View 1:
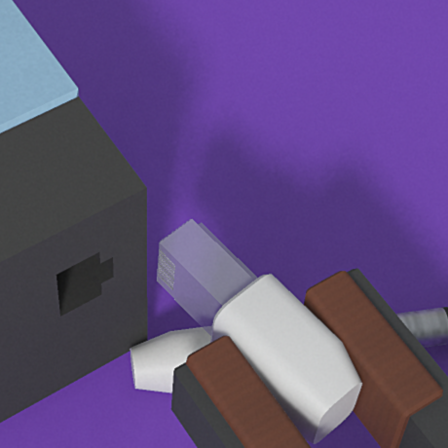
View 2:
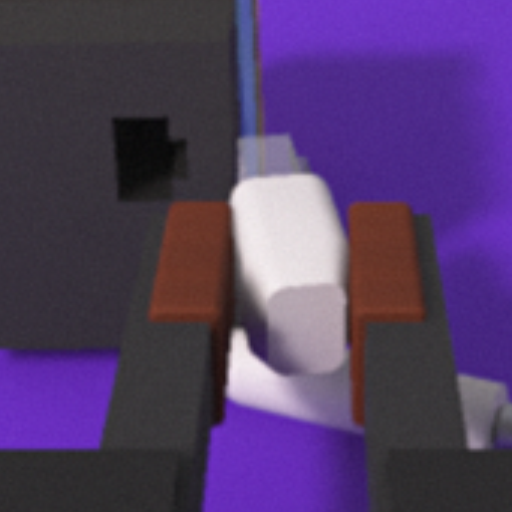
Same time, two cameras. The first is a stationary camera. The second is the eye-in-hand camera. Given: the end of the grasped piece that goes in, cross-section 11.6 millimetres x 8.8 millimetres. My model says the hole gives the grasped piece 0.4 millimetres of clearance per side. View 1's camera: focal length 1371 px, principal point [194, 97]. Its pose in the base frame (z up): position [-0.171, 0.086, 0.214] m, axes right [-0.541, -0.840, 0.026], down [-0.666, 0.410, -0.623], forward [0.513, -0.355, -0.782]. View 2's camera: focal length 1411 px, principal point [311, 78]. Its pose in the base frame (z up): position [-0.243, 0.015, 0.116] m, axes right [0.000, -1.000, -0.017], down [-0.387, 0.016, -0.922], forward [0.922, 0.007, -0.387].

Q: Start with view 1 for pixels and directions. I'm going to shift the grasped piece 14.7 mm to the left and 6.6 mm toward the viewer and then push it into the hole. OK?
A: No. Swing the grasped piece's rear end 8.2 degrees to the left and 4.5 degrees toward the viewer, pivoting on its tip. Then make that move, and slide it straight in.
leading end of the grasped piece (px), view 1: [172, 249]
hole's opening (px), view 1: [79, 284]
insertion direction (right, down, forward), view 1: [-0.54, -0.67, 0.51]
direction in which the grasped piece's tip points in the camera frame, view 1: [-0.67, -0.61, 0.42]
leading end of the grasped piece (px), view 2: [263, 174]
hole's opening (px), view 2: [142, 159]
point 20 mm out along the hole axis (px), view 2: [124, 233]
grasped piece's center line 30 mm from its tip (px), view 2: [298, 299]
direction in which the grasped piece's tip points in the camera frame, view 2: [-0.16, -0.41, 0.90]
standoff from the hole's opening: 1.1 mm
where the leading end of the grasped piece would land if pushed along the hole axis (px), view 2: [264, 171]
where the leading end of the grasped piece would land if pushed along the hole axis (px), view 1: [169, 244]
